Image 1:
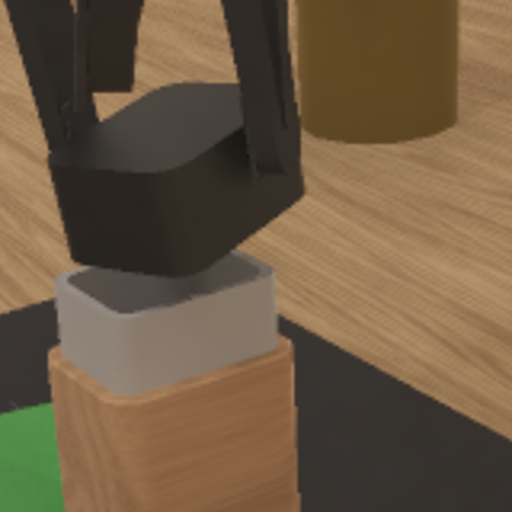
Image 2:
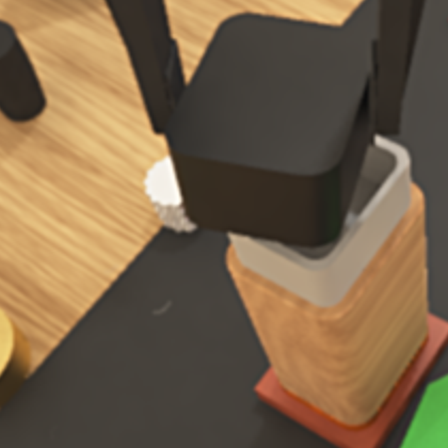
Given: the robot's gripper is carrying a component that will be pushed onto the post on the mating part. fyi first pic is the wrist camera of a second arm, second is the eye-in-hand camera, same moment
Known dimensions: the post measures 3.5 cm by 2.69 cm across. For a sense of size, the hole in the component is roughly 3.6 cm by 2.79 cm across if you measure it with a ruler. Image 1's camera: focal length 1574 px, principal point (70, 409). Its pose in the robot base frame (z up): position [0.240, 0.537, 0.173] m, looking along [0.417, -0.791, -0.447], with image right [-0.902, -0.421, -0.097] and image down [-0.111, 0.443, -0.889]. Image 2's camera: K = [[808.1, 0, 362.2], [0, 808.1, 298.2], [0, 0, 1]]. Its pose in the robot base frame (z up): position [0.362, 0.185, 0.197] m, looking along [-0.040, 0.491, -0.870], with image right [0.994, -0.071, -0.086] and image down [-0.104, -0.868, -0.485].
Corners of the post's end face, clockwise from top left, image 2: (311, 106), (416, 153), (322, 277), (214, 220)
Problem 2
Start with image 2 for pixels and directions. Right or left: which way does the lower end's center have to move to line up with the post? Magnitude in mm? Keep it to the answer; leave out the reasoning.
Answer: 5 mm right
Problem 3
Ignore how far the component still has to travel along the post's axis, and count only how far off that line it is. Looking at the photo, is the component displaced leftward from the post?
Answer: Yes
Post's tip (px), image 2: (316, 186)
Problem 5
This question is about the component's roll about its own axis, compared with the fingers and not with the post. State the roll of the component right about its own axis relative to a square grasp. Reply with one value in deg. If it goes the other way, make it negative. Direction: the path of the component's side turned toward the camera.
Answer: -13
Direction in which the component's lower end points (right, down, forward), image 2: [-0.01, 0.57, 0.82]
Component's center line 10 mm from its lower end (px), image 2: (279, 126)
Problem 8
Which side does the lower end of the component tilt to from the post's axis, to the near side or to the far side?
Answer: Near side
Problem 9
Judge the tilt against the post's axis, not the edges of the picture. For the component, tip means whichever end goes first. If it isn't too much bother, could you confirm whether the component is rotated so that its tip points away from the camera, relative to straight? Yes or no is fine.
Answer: No
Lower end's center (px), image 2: (283, 164)
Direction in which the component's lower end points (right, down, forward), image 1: [0.23, 0.85, 0.47]
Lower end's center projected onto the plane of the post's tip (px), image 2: (291, 193)
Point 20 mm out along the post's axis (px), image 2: (302, 121)
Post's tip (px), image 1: (163, 275)
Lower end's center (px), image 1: (188, 224)
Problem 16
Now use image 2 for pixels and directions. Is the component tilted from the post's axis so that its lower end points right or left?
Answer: Left
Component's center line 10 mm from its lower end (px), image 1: (178, 173)
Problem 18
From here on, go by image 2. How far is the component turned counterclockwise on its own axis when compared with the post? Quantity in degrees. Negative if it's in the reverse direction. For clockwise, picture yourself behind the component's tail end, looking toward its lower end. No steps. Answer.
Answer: +21
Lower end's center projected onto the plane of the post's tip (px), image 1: (192, 274)
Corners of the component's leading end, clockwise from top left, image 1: (58, 262), (186, 175), (318, 187), (191, 282)
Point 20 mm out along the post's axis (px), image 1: (155, 171)
